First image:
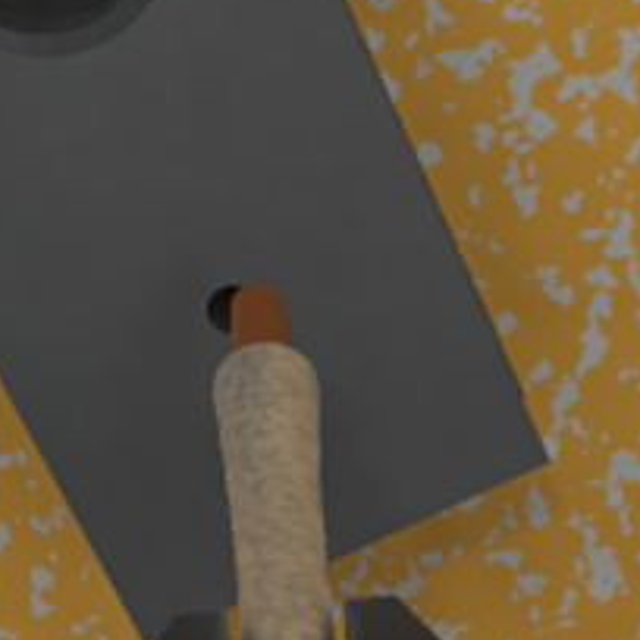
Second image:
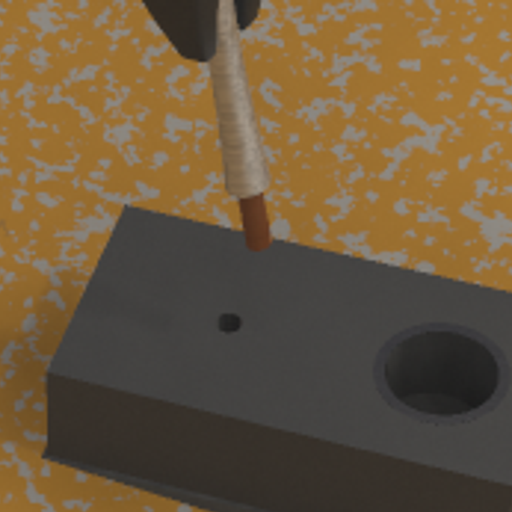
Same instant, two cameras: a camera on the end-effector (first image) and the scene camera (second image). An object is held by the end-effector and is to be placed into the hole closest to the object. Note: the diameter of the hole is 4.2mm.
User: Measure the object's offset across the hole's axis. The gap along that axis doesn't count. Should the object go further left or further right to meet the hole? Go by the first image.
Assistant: left

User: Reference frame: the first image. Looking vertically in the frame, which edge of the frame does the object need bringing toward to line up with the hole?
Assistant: The bottom edge

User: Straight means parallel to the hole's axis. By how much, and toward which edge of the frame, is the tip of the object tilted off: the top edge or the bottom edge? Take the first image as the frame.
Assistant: 15° toward the top edge
